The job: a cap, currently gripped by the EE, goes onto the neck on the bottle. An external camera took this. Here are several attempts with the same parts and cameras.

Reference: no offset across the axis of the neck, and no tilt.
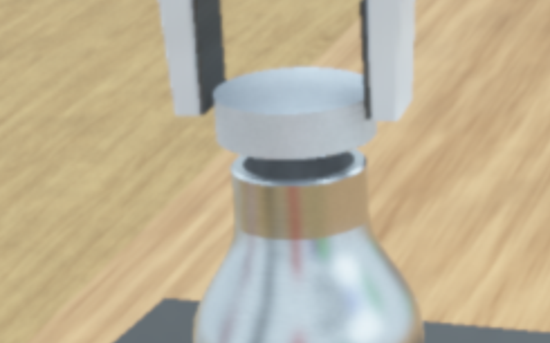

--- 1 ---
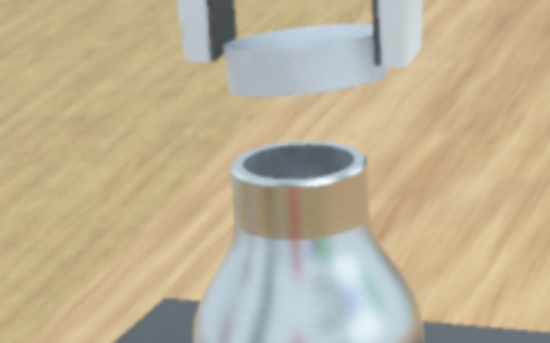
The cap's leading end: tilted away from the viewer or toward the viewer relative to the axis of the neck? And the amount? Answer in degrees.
Toward, 8°
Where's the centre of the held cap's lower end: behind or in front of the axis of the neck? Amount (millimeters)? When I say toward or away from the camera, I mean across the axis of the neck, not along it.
Behind, 4.9 mm
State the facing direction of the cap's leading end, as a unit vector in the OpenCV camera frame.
[0.09, 0.97, 0.20]

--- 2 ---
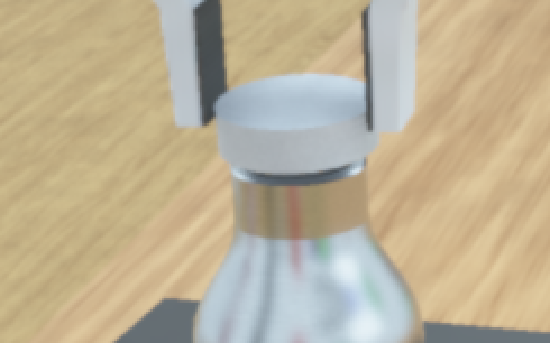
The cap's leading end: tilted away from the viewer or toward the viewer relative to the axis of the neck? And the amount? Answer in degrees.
Away, 3°
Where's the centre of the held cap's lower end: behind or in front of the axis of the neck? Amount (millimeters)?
In front, 2.8 mm
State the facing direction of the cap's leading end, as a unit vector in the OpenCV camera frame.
[0.02, 0.92, 0.38]

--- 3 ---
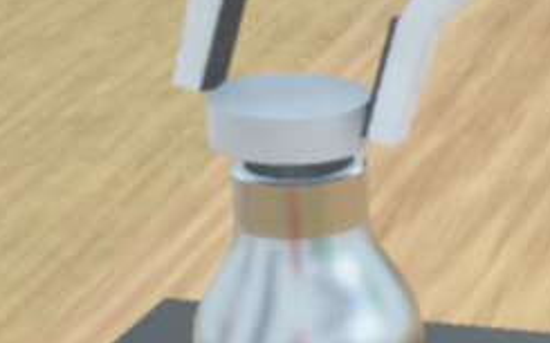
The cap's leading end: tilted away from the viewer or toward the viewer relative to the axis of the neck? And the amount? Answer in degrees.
0°
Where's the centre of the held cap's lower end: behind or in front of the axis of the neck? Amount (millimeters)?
In front, 6.5 mm
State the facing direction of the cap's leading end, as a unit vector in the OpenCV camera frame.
[-0.04, 0.94, 0.33]

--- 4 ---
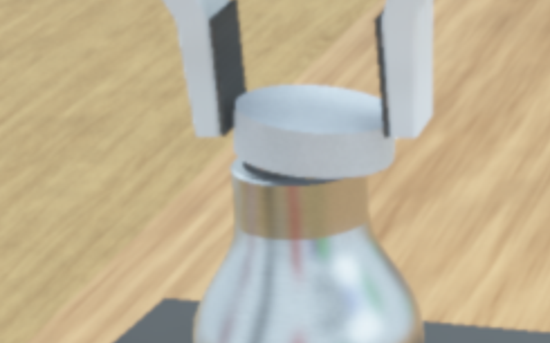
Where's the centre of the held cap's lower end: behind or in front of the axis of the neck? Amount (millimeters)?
In front, 2.9 mm
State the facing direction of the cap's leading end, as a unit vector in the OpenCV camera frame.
[-0.11, 0.94, 0.32]

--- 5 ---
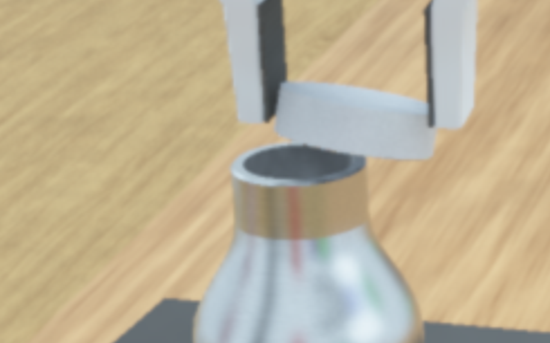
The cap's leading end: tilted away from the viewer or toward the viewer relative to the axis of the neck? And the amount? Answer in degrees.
Toward, 10°
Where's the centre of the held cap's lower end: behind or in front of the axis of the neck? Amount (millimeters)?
In front, 3.6 mm
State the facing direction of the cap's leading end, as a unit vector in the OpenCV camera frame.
[-0.18, 0.97, 0.14]

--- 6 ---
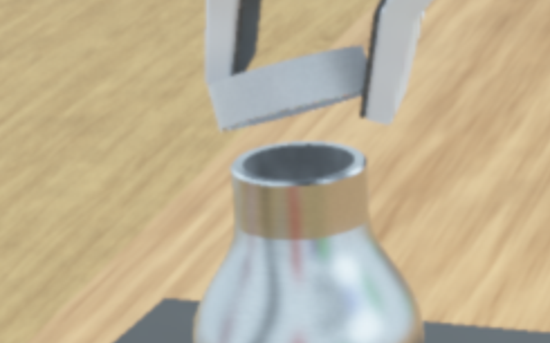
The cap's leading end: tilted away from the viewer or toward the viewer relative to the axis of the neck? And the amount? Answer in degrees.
Toward, 20°
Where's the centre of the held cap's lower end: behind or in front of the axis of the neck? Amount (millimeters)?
Behind, 3.7 mm
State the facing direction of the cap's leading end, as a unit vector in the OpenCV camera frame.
[0.26, 0.96, 0.03]

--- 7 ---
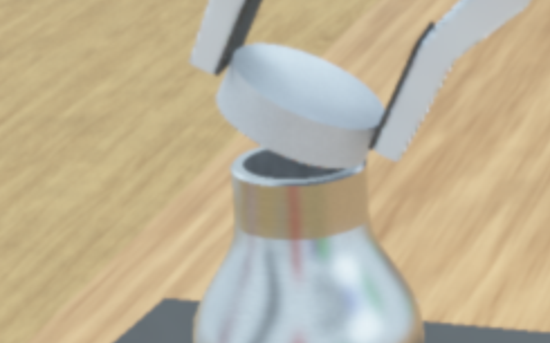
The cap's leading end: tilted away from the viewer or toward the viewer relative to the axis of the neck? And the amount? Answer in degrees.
Away, 8°
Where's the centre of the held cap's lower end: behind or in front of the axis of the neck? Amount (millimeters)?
In front, 3.3 mm
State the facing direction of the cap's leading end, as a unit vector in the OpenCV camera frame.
[-0.42, 0.83, 0.35]
